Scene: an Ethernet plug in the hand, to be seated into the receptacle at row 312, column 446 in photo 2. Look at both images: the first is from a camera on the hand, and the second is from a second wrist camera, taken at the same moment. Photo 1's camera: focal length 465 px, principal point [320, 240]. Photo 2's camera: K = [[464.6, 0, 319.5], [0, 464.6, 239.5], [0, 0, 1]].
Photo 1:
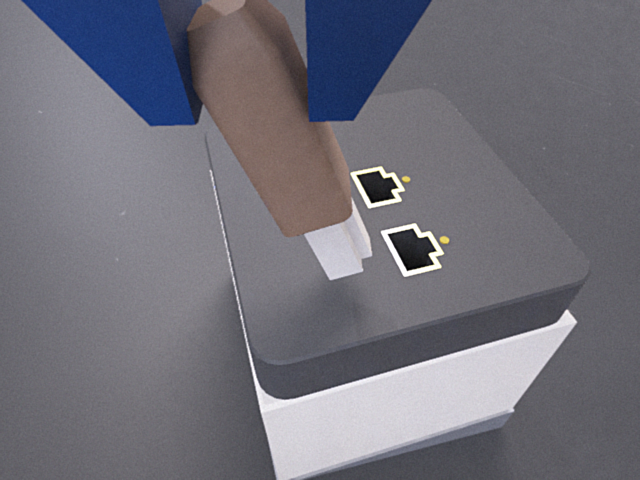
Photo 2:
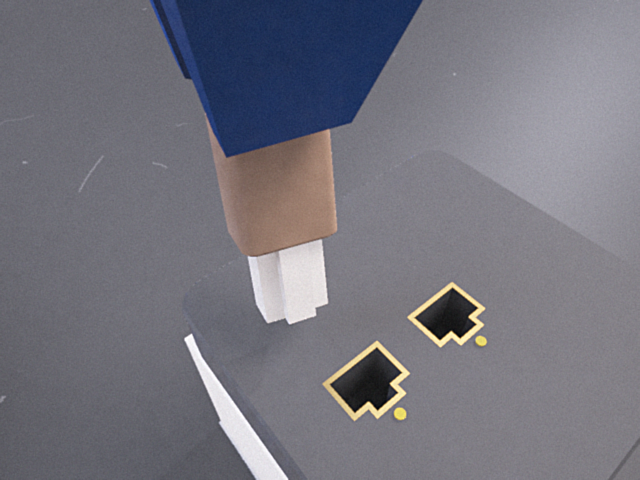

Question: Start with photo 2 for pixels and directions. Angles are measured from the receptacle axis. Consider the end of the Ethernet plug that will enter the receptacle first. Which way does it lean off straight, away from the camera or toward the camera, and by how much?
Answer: Toward the camera, 19.5°

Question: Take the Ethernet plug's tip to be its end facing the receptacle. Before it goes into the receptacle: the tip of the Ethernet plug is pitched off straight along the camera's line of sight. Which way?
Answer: Toward the lens

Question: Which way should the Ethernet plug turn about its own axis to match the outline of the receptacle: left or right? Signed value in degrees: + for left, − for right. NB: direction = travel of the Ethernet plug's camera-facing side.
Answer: -14.5

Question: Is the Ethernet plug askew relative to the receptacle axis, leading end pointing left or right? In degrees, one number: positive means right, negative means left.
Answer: 8.1

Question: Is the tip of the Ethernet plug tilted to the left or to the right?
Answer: The tip is tilted to the right.

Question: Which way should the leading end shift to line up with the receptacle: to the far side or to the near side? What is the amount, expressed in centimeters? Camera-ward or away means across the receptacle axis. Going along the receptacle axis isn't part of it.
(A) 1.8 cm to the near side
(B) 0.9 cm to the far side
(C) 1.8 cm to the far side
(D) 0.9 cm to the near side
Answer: B
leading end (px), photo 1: [344, 255]
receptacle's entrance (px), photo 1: [375, 186]
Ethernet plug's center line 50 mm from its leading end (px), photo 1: [220, 9]
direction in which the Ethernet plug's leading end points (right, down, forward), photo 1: [0.36, 0.67, 0.65]
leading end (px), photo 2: [291, 304]
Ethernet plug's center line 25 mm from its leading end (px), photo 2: [274, 176]
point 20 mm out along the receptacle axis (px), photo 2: [469, 248]
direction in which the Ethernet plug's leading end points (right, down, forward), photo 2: [0.09, 0.88, 0.46]
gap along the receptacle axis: 0.8 cm
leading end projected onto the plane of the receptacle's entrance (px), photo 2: [294, 327]
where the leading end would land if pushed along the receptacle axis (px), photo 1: [343, 278]
